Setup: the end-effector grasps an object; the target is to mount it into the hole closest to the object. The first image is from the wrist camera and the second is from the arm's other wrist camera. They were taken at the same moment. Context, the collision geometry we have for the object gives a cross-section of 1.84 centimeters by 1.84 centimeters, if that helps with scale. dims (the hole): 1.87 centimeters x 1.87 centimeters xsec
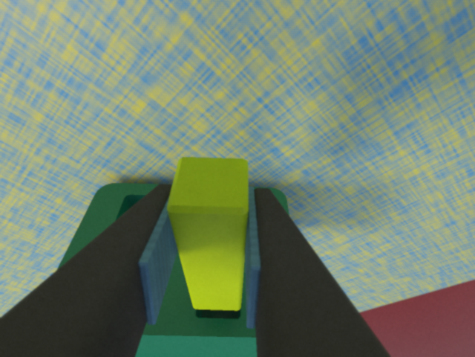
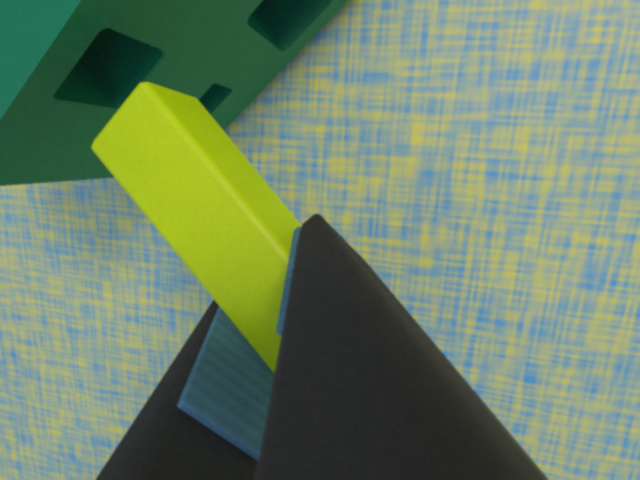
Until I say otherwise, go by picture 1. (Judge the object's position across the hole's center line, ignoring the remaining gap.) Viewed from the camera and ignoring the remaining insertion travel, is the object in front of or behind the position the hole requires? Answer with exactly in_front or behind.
in_front
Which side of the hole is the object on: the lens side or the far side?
the lens side
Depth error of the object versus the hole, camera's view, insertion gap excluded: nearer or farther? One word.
nearer
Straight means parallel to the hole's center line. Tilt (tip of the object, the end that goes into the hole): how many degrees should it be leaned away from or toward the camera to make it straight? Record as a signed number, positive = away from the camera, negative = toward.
-2°
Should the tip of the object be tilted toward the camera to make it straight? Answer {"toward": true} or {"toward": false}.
{"toward": true}
